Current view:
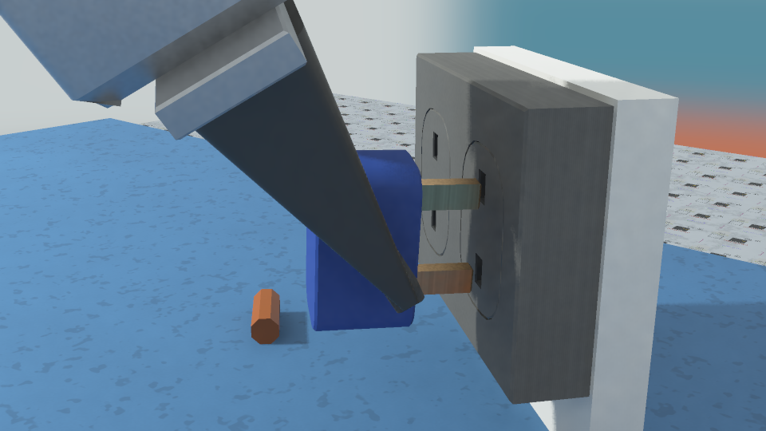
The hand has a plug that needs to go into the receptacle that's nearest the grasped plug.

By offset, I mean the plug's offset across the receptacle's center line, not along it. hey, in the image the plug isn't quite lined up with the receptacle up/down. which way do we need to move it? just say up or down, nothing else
up
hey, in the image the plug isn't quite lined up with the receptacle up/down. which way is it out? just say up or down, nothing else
down
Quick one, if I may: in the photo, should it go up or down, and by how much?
Up, 1.6 mm
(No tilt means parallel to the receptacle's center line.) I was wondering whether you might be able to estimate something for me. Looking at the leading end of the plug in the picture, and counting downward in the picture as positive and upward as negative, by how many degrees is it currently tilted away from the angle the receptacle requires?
+2°
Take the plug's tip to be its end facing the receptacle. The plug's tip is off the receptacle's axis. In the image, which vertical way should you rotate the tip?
Up
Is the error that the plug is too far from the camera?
No
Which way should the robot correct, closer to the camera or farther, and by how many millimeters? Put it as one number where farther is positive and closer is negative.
+7.2 mm
